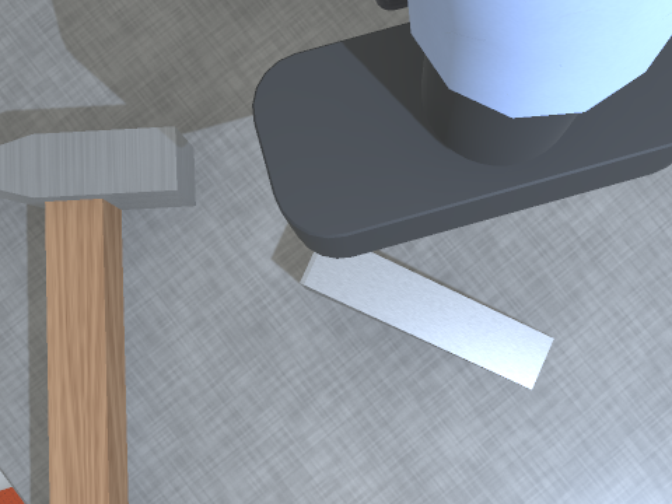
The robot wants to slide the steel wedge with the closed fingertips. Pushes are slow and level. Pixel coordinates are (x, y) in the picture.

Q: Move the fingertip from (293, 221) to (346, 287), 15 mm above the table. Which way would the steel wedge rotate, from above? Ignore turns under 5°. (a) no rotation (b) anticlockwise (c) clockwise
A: b
